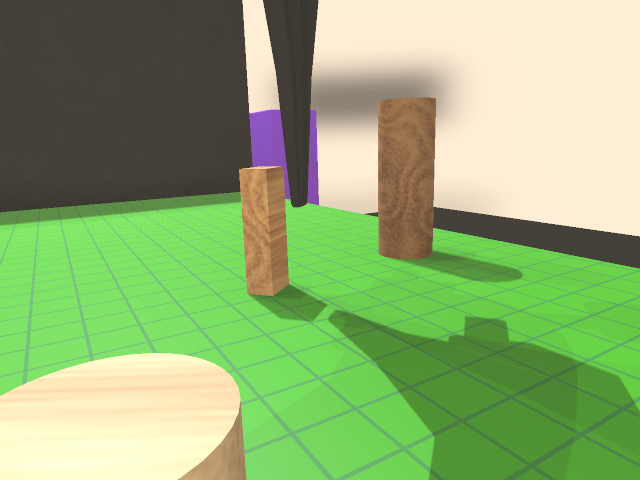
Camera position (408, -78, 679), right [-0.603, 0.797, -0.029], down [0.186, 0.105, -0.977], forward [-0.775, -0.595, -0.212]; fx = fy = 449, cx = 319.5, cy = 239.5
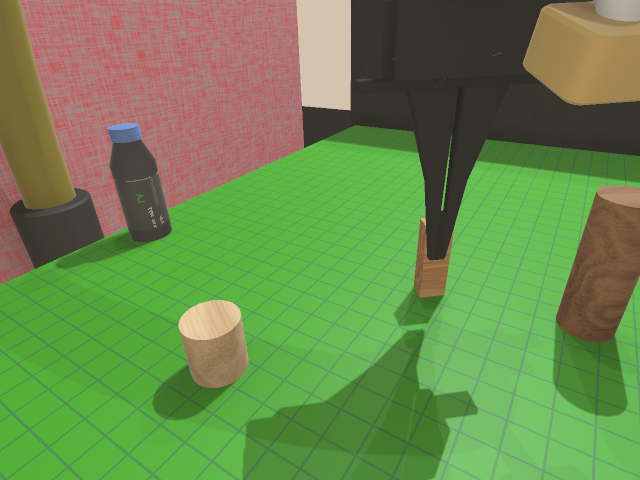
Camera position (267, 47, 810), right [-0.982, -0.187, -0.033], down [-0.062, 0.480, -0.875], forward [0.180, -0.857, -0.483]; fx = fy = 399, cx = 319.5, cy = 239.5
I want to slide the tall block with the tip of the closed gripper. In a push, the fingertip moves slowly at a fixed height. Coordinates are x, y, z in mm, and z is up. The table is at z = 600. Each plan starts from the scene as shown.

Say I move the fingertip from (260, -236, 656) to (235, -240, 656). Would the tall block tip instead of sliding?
Yes.

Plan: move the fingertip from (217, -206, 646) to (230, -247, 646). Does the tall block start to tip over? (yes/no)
yes
